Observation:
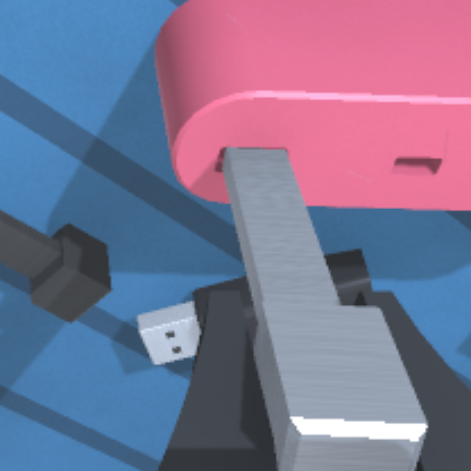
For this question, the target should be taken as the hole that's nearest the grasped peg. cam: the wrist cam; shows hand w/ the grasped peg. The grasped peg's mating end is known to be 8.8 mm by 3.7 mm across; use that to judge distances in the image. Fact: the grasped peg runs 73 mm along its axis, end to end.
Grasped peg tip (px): (254, 160)
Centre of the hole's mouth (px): (251, 161)
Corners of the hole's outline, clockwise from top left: (221, 147), (289, 149), (280, 174), (214, 172)
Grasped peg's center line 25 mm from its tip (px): (277, 240)
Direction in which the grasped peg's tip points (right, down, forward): [0.07, -0.57, 0.82]
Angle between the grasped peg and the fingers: 17 deg
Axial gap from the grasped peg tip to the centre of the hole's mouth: 1.0 mm
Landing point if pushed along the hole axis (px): (253, 155)
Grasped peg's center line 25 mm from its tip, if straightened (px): (283, 284)
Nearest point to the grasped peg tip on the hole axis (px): (252, 165)

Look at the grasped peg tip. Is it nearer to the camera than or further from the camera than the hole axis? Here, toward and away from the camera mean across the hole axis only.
Nearer

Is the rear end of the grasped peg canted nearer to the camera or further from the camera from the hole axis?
Nearer

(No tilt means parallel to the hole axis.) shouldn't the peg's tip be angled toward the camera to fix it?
yes

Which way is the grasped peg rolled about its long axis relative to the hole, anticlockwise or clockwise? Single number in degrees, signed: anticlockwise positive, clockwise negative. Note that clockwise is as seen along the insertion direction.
2
